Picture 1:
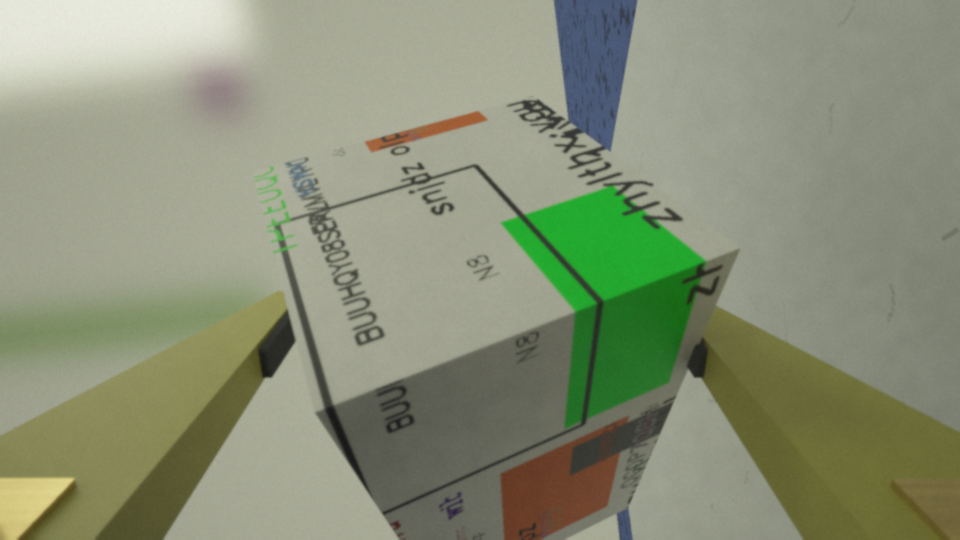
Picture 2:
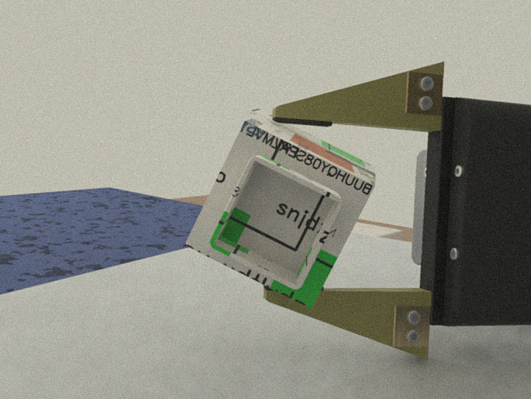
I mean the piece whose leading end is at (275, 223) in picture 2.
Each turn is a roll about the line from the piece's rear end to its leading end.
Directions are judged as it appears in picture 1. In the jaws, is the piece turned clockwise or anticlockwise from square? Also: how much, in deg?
Anticlockwise, 24°

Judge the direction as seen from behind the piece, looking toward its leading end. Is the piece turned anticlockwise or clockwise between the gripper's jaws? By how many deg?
Anticlockwise, 24°

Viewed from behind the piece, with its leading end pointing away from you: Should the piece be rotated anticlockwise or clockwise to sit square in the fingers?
Clockwise

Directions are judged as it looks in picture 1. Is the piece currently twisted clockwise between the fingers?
No

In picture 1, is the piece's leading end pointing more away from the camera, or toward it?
Away
